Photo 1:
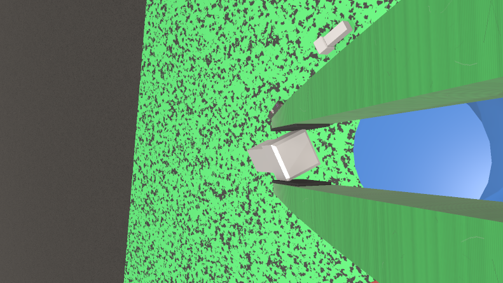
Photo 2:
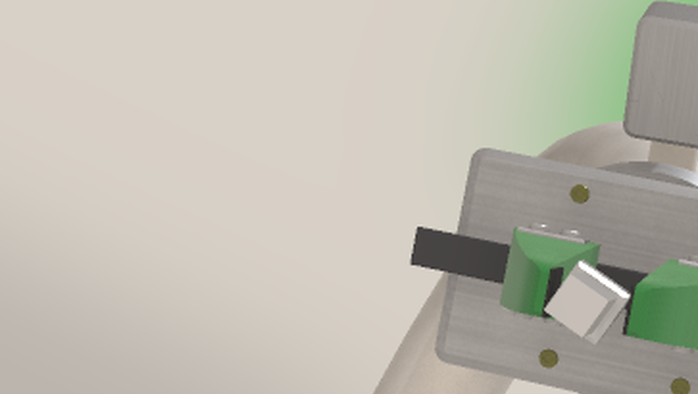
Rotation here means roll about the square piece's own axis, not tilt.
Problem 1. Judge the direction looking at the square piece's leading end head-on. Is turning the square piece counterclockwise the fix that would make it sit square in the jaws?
yes

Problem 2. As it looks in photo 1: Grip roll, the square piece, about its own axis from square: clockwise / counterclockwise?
counterclockwise
